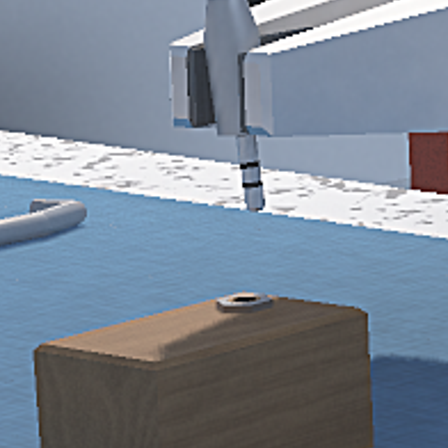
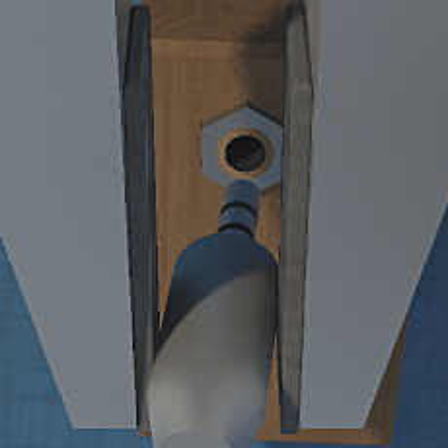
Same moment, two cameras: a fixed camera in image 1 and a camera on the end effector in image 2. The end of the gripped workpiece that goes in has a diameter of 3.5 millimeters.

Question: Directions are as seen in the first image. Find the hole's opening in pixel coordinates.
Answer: (244, 299)
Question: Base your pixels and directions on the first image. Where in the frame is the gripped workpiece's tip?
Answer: (256, 210)
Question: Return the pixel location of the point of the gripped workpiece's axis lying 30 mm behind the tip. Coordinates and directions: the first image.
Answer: (231, 40)
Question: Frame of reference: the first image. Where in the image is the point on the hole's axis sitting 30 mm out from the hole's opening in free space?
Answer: (234, 129)
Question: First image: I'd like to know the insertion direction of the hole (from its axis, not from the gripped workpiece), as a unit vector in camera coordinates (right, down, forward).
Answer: [0.07, 0.96, 0.26]
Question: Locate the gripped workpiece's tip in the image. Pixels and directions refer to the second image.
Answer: (243, 192)
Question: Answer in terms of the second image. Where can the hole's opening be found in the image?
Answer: (245, 153)
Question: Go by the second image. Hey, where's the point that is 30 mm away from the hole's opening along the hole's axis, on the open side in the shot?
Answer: (242, 323)
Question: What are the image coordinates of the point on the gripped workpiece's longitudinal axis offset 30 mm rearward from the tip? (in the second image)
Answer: (207, 394)
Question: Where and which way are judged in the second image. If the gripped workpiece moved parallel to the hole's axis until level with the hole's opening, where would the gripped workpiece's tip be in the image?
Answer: (244, 114)
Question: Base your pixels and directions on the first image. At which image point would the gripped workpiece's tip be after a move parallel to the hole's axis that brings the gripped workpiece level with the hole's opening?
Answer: (261, 294)
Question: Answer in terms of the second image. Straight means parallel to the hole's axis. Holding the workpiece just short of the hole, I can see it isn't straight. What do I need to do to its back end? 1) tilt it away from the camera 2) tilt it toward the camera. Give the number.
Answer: 2
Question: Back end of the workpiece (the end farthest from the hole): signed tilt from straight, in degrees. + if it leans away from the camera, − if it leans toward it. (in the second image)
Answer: 1.9°
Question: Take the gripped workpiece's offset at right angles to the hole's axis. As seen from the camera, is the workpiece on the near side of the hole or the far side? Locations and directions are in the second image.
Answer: near
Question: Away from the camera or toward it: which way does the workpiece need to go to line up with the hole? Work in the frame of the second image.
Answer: away
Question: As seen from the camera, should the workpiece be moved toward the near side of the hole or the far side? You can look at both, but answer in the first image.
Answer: near
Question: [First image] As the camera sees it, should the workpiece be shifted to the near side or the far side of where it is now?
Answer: the near side
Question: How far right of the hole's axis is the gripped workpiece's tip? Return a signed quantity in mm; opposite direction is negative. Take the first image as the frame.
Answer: 3.0
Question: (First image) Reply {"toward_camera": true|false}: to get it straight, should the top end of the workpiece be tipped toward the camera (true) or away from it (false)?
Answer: {"toward_camera": true}
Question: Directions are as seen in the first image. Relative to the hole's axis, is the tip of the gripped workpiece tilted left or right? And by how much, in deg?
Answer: Right, 4.8°
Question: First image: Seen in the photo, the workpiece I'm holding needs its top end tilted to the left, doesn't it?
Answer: No
